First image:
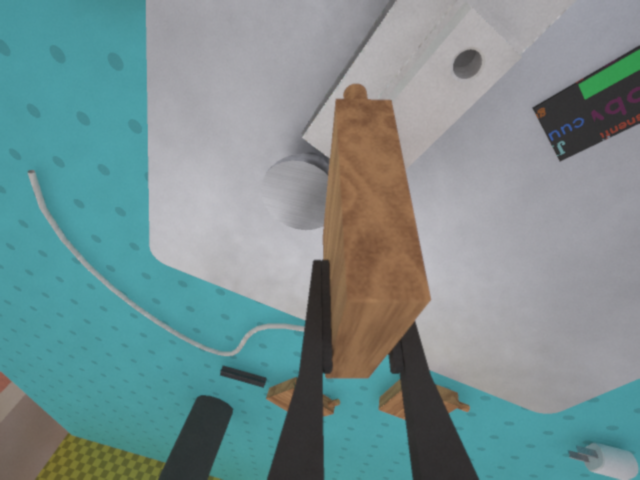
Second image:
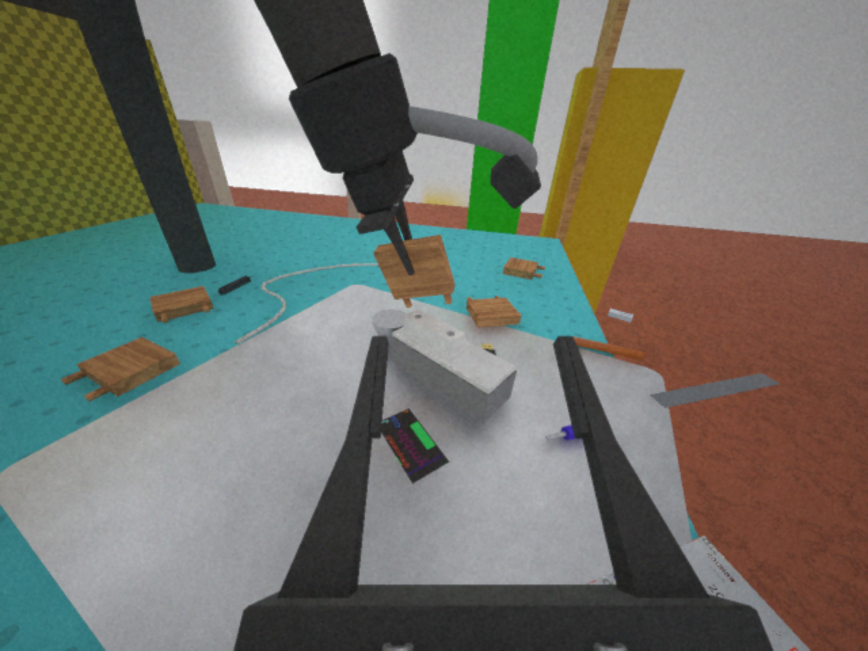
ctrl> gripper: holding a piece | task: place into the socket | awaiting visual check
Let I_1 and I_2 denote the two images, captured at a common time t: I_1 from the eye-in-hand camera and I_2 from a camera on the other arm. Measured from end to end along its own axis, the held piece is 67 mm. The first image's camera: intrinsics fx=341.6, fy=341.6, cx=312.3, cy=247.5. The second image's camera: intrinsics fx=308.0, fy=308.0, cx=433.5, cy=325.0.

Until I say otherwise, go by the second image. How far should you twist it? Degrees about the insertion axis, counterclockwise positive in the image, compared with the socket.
-30.1
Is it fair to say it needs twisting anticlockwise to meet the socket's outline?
No
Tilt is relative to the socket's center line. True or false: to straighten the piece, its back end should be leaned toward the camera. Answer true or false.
false
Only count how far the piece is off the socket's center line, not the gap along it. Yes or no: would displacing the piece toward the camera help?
Yes
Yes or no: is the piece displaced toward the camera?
No
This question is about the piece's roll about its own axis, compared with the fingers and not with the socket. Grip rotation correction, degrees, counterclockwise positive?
+1.6°
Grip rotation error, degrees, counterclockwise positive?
-1.6°
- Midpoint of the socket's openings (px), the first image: x=414, y=121
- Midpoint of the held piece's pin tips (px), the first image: x=346, y=150
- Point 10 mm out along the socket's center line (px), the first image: x=414, y=133
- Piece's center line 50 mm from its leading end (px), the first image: x=356, y=286
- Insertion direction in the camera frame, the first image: [0.22, -0.64, 0.73]
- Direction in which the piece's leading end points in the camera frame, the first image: [0.00, -0.85, 0.53]
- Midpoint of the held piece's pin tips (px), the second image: x=428, y=304
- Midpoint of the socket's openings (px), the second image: x=433, y=324
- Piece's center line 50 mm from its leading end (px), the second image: x=412, y=260
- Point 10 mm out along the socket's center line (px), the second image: x=433, y=314
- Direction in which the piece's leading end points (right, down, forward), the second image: [0.27, 0.71, 0.64]
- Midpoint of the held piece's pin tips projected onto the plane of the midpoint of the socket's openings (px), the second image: x=428, y=312
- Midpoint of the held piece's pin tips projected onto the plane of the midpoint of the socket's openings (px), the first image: x=350, y=139
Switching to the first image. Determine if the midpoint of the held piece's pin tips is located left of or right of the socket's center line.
Left
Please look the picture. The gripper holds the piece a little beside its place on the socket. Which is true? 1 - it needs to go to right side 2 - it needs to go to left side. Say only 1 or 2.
1
